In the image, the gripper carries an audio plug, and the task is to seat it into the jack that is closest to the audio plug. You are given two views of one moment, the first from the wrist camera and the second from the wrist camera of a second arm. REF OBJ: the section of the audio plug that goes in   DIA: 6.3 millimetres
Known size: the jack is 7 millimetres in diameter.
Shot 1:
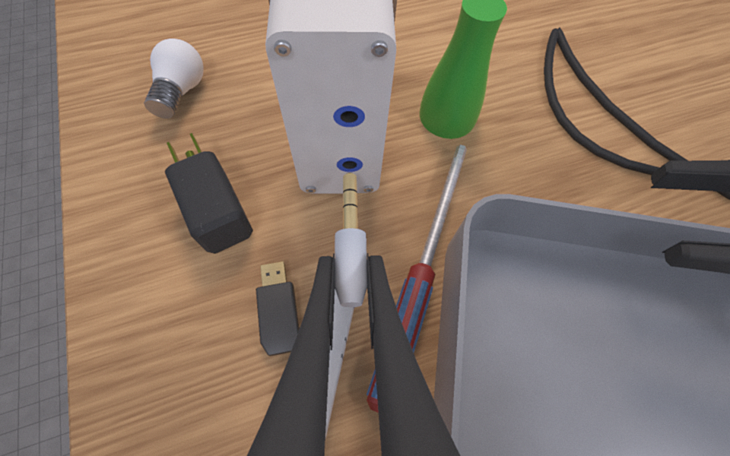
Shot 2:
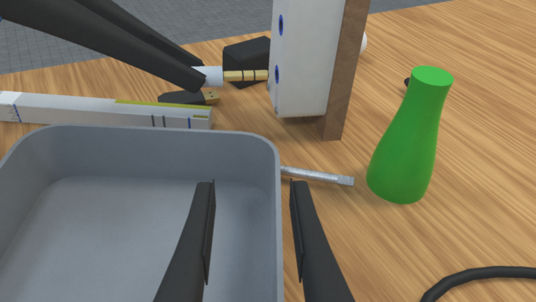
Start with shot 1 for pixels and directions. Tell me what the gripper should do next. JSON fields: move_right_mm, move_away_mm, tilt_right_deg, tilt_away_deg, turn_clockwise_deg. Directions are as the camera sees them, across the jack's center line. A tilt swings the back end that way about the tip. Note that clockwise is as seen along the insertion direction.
{"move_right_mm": 0.0, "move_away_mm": 0.0, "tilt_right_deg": 0, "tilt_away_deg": 0, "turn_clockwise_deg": 0}
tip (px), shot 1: (349, 175)
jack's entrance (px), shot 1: (349, 164)
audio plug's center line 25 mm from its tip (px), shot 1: (350, 224)
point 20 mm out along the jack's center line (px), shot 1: (350, 202)
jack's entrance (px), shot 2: (276, 74)
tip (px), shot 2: (268, 74)
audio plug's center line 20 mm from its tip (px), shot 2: (237, 75)
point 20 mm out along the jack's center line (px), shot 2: (246, 75)
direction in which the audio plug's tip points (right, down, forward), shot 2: [0.98, -0.07, 0.18]
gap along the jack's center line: 5.7 mm
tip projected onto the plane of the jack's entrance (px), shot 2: (276, 74)
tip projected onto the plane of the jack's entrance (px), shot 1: (349, 164)
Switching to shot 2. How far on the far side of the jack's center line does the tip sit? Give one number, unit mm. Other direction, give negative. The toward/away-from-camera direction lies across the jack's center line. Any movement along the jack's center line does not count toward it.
0.0
